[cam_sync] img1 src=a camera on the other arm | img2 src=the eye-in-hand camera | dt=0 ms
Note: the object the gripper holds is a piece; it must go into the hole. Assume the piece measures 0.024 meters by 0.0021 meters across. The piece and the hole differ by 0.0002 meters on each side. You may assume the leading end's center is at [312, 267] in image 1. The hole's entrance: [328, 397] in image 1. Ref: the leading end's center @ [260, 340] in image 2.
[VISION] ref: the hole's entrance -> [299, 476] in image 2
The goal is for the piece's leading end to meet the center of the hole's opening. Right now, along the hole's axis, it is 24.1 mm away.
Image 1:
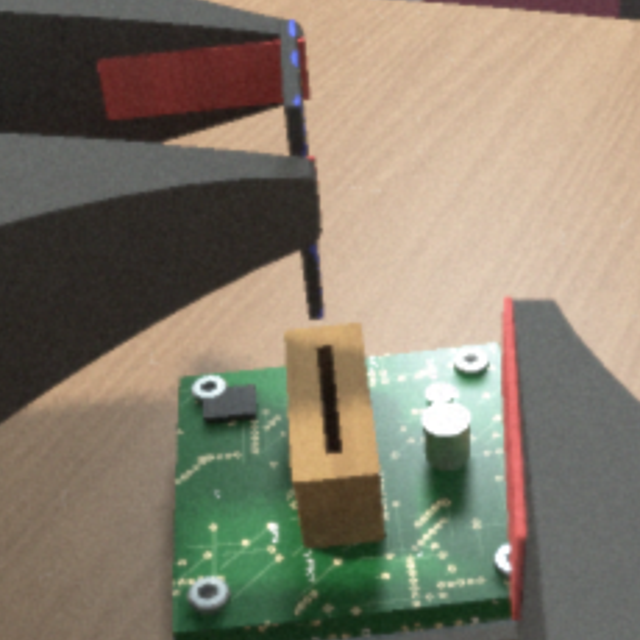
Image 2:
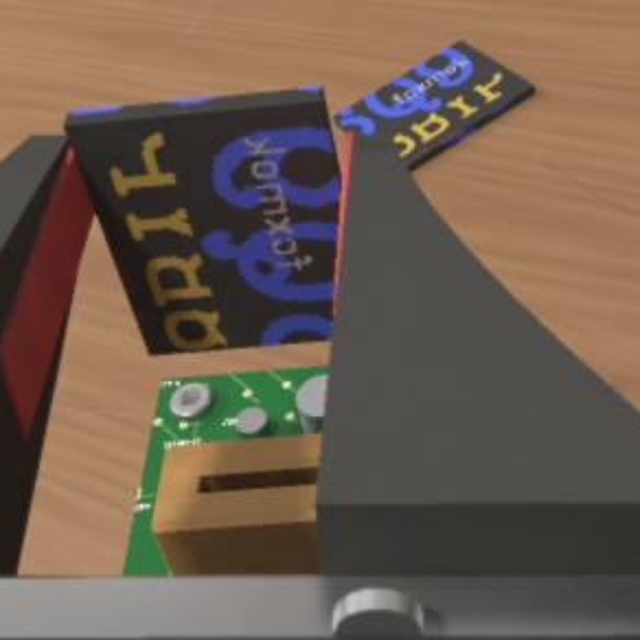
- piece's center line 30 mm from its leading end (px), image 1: [291, 73]
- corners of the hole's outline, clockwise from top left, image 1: [316, 346], [332, 344], [342, 452], [325, 454]
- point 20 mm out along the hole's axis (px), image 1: [316, 289]
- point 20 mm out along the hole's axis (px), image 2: [266, 365]
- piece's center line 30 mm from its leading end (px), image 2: [197, 121]
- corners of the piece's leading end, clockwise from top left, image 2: [152, 342], [372, 323], [371, 338], [149, 357]
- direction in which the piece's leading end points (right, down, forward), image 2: [0.12, 0.78, 0.61]
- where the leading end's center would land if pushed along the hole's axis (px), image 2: [300, 477]
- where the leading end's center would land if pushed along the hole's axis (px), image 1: [328, 397]

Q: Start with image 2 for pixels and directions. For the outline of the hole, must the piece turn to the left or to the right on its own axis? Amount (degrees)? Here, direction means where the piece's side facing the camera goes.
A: 0 deg

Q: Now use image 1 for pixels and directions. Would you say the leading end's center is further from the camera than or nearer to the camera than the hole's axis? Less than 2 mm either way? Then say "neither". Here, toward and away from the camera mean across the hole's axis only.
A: neither
